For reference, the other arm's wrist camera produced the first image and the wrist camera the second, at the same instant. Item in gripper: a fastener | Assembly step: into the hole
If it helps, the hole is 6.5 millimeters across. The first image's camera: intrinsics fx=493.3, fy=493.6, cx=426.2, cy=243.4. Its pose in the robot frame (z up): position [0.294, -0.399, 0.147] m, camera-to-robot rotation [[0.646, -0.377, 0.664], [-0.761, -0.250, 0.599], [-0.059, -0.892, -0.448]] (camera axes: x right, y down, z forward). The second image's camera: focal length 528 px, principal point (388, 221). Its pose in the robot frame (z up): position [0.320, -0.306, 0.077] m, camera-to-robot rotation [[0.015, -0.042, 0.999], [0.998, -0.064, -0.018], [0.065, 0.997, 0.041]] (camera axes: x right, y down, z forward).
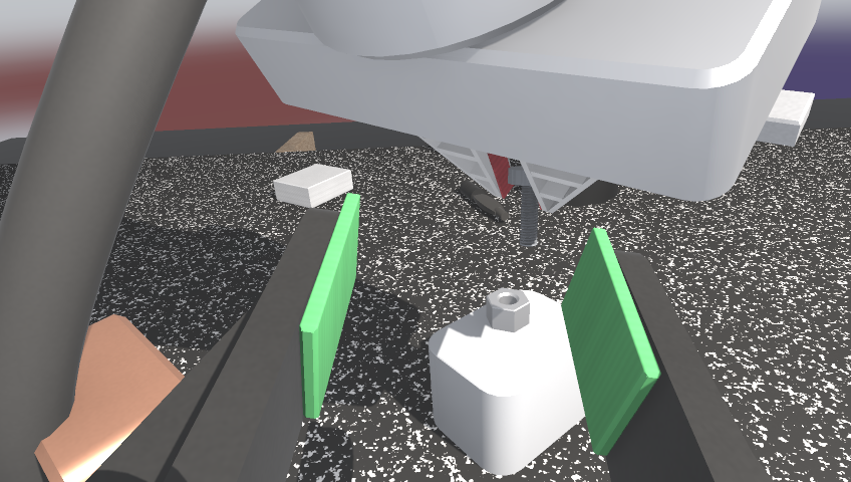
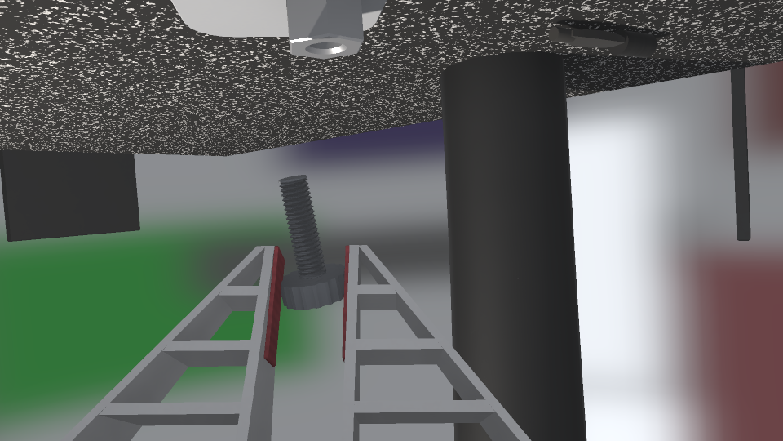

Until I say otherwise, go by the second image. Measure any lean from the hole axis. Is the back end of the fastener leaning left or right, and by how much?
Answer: Right, 7°
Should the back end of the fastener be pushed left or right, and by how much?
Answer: Left, 7°
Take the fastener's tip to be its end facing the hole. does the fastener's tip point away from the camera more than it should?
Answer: no
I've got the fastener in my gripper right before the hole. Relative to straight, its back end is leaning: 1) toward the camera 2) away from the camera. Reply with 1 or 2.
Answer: 2
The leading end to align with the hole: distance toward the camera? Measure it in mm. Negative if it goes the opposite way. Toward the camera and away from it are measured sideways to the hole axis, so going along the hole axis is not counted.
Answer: 0.0
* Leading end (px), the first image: (528, 244)
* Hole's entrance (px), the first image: (507, 298)
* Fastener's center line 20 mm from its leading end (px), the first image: (530, 184)
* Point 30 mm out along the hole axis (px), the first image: (509, 224)
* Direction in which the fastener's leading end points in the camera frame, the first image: [0.02, 0.97, 0.26]
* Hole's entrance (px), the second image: (326, 48)
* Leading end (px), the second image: (292, 177)
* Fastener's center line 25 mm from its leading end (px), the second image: (317, 294)
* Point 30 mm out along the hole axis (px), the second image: (336, 198)
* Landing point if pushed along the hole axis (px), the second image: (283, 49)
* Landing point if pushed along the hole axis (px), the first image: (525, 307)
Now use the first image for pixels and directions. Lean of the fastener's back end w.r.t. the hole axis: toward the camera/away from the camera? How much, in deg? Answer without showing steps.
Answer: Away, 12°
